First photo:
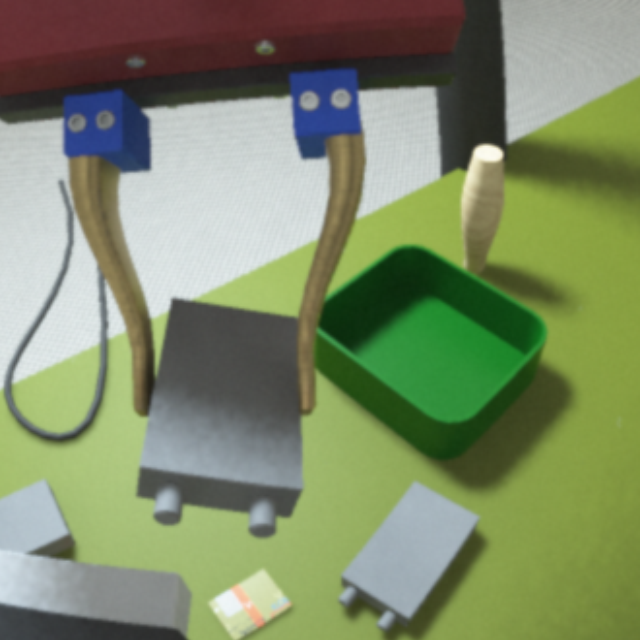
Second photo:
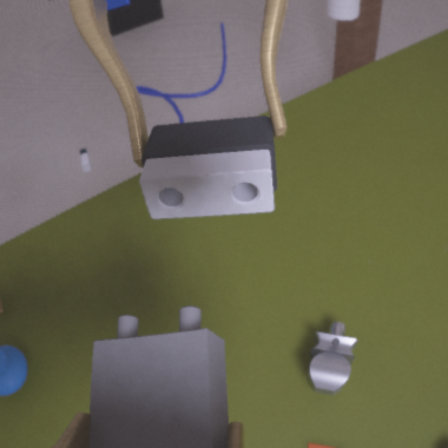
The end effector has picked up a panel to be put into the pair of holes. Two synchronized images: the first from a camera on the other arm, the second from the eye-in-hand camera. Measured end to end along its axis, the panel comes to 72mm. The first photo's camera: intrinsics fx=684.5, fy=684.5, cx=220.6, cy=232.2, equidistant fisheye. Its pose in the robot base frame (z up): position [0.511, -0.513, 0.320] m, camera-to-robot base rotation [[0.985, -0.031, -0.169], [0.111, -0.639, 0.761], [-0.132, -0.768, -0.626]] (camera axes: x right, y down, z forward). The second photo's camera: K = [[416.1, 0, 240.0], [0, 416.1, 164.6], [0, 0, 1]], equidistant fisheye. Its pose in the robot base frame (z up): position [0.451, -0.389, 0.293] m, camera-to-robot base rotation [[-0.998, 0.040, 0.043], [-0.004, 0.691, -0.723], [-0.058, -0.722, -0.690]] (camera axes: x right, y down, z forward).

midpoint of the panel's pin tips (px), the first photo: (214,526)
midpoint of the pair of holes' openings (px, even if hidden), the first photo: (85,572)
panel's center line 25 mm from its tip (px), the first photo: (221,443)
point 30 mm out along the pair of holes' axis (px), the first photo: (112,432)
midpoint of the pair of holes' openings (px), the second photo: (207,196)
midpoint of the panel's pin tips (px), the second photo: (158,313)
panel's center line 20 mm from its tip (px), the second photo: (157,375)
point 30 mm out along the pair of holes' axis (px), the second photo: (198,278)
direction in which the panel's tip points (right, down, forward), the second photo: [-0.06, -0.76, 0.65]
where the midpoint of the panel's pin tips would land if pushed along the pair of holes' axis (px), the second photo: (166,263)
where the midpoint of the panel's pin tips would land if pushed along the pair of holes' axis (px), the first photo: (205,614)
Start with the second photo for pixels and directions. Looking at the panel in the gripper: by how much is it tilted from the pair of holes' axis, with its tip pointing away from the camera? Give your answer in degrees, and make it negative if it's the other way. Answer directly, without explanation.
-12
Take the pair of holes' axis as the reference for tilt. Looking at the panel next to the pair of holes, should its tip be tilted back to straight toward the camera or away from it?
Its tip should be tilted back away from the camera.
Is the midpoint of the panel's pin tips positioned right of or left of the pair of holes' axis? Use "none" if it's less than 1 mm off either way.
left
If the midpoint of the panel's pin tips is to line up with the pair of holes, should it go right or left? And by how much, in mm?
10 mm right
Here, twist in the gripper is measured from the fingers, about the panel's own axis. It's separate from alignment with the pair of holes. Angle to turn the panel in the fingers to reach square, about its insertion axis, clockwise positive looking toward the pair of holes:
+17°
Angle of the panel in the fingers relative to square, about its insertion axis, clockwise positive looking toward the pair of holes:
-17°
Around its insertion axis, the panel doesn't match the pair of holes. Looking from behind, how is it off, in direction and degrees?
Counter-clockwise by 13°
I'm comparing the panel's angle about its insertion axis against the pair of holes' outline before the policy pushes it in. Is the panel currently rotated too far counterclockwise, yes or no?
Yes.
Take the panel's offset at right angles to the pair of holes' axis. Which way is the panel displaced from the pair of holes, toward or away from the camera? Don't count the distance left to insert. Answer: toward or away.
away
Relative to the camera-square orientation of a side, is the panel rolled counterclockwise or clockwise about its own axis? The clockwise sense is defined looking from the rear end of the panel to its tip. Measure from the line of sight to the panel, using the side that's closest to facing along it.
counterclockwise
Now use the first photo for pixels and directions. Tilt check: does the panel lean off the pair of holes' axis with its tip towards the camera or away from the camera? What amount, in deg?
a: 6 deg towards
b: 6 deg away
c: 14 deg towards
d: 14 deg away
c
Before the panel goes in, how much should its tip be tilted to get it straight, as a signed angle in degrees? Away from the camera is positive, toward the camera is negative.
+14°
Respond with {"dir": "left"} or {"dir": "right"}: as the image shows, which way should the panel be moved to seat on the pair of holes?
{"dir": "left"}
